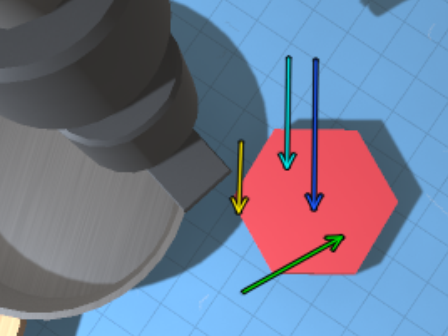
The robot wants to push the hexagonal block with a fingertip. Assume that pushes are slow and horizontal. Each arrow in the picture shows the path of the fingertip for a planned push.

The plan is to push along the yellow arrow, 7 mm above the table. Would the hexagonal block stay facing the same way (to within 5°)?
No
